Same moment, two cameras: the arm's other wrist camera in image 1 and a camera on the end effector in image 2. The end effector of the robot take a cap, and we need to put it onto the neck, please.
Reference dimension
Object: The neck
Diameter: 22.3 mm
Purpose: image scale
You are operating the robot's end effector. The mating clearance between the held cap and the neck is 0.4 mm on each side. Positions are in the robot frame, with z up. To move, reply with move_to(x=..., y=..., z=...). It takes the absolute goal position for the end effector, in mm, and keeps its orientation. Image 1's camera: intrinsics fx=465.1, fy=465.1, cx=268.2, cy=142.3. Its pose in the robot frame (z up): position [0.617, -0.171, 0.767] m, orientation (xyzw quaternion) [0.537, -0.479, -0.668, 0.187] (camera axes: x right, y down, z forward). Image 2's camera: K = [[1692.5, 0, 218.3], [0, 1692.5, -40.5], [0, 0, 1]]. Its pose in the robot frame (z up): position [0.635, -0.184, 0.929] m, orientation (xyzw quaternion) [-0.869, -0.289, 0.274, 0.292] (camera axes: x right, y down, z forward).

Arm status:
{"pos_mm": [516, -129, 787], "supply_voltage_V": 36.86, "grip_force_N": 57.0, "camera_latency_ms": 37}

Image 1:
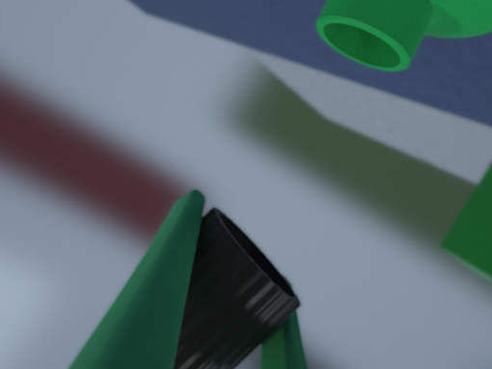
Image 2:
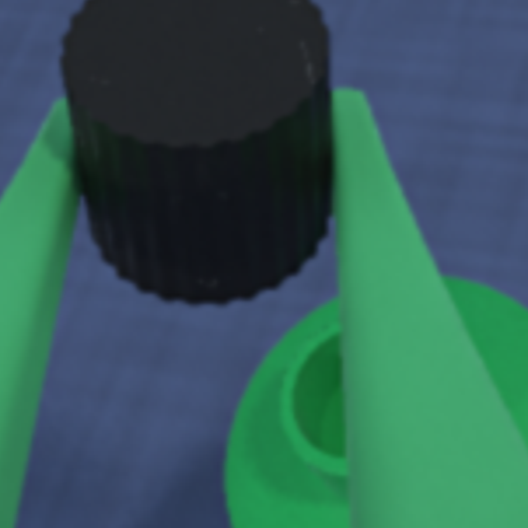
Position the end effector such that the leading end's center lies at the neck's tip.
move_to(x=516, y=-124, z=737)
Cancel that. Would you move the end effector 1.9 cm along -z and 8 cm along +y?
move_to(x=516, y=-49, z=768)
